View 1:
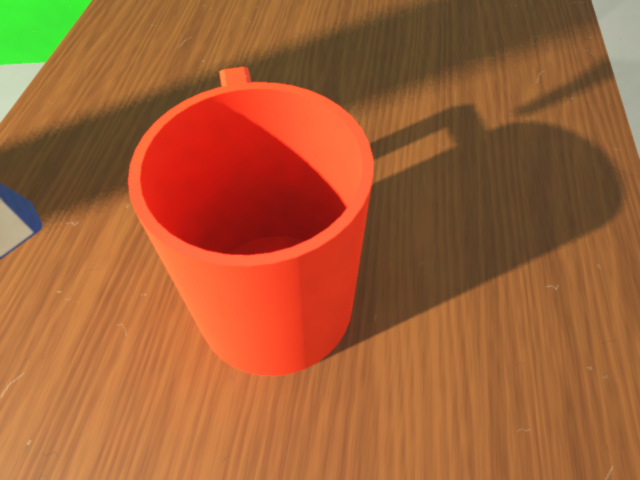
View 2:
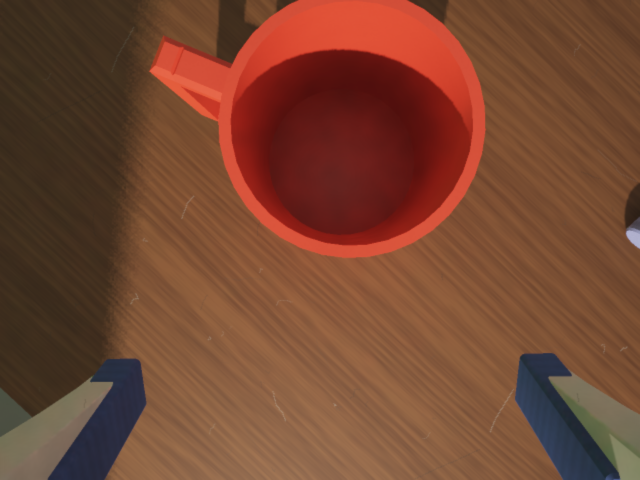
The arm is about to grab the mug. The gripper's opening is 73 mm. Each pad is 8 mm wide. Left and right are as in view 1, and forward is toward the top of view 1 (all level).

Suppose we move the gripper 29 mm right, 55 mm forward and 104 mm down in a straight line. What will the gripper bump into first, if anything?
The mug
